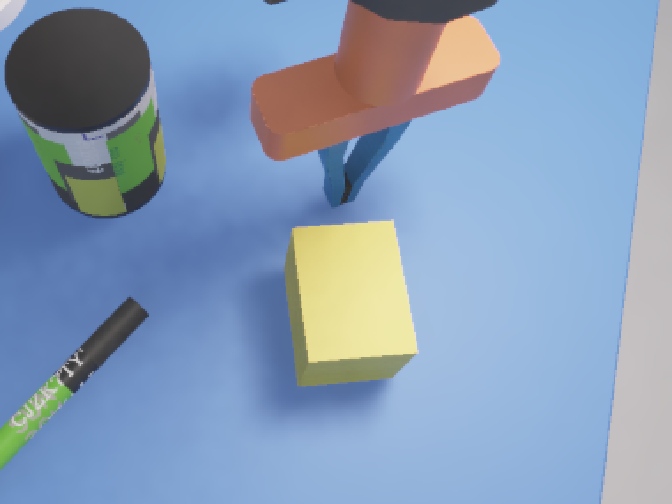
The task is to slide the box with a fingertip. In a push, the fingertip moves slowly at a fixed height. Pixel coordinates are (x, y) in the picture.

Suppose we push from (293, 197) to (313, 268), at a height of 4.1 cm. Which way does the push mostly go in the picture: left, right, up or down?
down

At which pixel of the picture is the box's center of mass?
(344, 306)

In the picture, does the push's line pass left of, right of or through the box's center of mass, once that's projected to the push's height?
Left of it

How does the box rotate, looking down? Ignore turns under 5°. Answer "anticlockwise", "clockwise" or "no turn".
anticlockwise
